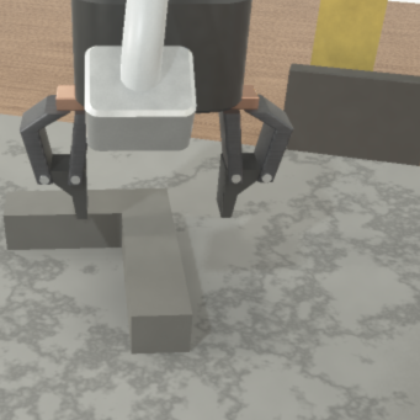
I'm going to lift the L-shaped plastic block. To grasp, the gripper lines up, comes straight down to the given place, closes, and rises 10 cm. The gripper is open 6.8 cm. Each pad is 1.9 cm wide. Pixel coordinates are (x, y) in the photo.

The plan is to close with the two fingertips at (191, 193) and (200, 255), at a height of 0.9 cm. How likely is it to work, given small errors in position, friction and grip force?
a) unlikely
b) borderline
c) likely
a
